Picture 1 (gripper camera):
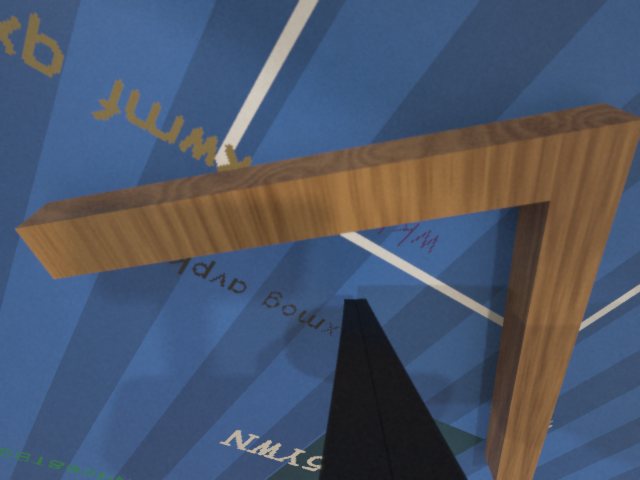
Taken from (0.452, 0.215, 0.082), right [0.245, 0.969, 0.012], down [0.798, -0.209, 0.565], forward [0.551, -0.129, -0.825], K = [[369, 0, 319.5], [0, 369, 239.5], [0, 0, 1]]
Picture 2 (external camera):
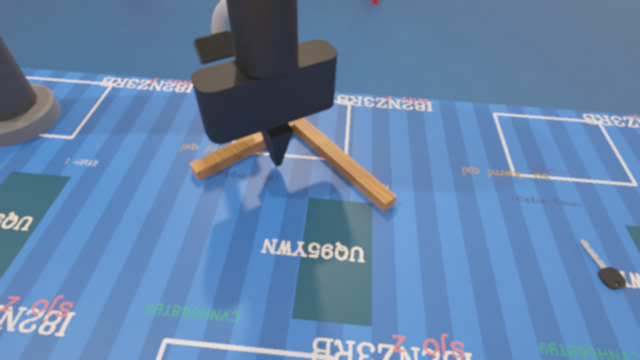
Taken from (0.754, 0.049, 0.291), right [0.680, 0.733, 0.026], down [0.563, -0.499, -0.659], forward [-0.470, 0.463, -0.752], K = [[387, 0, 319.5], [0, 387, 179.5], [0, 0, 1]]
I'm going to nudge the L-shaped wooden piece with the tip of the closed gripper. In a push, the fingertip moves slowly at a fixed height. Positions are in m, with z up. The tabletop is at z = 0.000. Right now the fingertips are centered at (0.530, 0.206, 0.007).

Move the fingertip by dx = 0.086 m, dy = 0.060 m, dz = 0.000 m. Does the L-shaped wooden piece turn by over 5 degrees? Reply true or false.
true
